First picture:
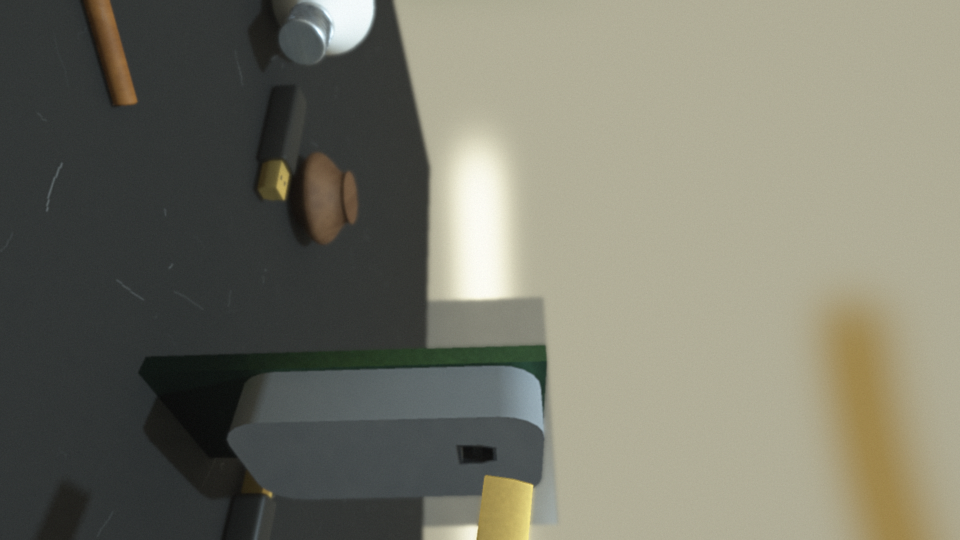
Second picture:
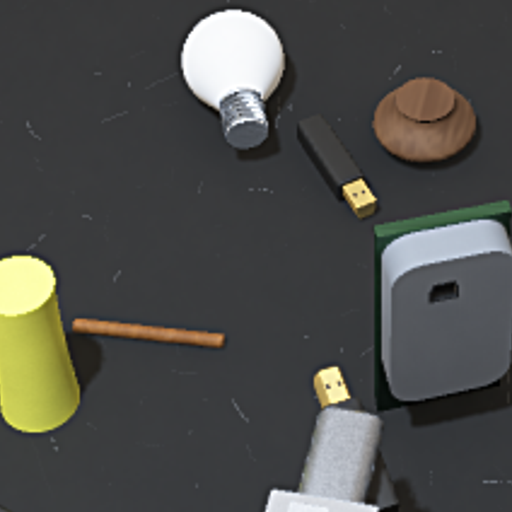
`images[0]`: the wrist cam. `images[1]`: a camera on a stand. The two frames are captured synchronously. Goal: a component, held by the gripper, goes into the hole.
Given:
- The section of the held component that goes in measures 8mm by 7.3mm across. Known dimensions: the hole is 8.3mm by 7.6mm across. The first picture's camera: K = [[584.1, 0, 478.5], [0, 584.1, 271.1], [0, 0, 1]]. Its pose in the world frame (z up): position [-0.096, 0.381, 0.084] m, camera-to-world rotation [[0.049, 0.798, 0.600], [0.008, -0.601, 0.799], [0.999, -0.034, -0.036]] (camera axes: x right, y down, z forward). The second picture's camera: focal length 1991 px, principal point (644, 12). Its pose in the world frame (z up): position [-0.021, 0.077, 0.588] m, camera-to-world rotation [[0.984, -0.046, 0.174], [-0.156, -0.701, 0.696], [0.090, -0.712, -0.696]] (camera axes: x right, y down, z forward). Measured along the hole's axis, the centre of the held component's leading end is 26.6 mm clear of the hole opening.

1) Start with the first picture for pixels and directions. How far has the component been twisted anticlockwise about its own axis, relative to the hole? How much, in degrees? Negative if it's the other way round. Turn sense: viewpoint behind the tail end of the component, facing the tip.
-3
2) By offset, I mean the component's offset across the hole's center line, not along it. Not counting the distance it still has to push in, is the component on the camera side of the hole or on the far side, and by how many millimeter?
On the camera side, 43.3 mm.
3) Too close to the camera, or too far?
Too close.
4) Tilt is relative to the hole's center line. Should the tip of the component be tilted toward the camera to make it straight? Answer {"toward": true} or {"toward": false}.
{"toward": false}
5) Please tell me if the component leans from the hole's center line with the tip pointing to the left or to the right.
right
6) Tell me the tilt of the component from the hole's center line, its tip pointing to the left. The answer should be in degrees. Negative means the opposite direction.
-8
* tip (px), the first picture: (508, 485)
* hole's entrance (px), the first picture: (477, 454)
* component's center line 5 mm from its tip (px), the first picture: (504, 520)
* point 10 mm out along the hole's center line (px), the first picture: (477, 495)
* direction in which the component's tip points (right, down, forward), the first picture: [0.14, -0.79, 0.59]
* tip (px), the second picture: (326, 374)
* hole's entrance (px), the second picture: (444, 291)
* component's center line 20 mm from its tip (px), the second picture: (348, 431)
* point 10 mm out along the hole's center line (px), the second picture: (452, 316)
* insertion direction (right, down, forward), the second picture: [-0.31, -0.68, 0.66]
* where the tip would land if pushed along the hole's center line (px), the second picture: (308, 305)
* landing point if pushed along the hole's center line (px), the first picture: (503, 345)
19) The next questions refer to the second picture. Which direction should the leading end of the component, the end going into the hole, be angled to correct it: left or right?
right
